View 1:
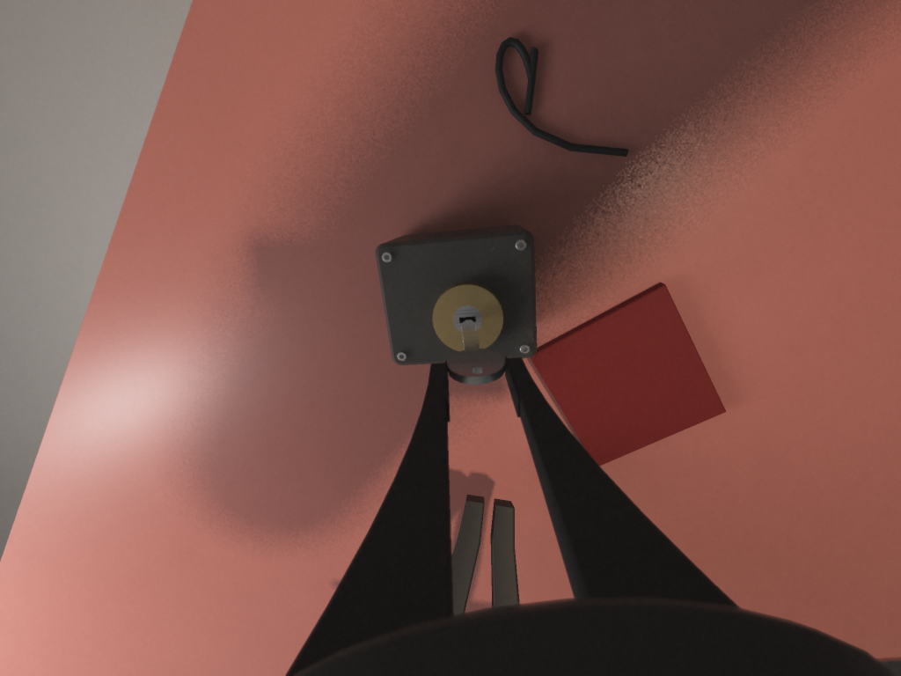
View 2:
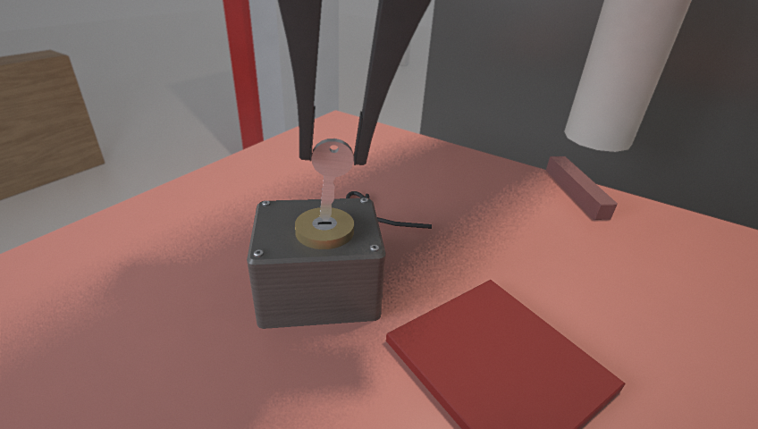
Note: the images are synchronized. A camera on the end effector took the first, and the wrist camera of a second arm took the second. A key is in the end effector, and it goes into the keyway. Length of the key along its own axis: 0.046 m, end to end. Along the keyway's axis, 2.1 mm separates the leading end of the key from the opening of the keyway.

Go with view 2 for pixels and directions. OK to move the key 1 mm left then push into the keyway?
No. Tilt the key's rear end 6° left and 6° to the far side, pivoting on its tip. Then make that move, and guide it straight in.
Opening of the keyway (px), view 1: (467, 319)
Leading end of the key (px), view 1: (468, 321)
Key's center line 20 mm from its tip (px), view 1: (472, 343)
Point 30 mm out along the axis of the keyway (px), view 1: (463, 344)
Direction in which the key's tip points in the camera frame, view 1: [-0.02, -0.43, 0.90]
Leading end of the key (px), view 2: (325, 220)
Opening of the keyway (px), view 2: (324, 223)
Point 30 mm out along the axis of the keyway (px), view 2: (323, 170)
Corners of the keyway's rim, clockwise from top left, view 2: (317, 222), (331, 221), (331, 224), (317, 224)
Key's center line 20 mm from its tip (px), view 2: (329, 188)
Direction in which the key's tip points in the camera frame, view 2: [-0.17, 0.76, 0.62]
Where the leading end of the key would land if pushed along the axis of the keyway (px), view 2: (325, 223)
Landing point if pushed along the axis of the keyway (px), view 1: (468, 320)
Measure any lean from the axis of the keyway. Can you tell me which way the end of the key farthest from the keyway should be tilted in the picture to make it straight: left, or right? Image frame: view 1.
Left
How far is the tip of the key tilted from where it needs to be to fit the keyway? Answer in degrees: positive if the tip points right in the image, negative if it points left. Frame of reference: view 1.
-7°
